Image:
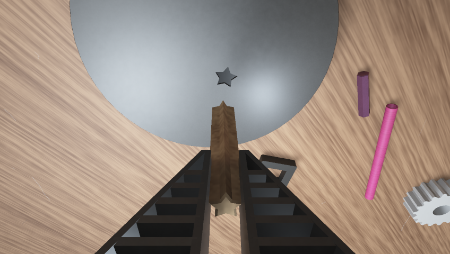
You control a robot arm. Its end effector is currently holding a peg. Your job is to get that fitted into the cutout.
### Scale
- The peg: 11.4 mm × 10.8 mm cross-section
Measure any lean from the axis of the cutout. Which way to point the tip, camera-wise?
Toward the camera.
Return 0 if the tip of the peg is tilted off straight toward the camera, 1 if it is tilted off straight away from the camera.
1
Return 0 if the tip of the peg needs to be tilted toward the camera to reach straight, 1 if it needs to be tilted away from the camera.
0
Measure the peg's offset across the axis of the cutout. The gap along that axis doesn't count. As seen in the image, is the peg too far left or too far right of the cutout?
Too far left
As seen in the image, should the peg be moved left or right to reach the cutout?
Right
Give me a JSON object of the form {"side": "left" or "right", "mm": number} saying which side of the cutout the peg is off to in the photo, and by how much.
{"side": "left", "mm": 0.9}
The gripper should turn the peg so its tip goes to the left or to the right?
So the tip goes to the right.
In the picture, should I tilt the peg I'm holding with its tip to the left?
No
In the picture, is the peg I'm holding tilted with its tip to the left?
Yes
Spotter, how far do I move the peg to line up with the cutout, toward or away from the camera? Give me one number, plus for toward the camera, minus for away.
+7.9 mm
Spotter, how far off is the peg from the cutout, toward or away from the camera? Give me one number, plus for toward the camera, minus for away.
-7.9 mm
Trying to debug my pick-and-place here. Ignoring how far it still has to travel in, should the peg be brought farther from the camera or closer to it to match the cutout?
Closer
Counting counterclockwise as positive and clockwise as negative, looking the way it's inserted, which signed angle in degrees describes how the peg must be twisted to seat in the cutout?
-11°
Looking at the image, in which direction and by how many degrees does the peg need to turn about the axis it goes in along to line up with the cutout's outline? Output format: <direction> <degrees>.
clockwise 11
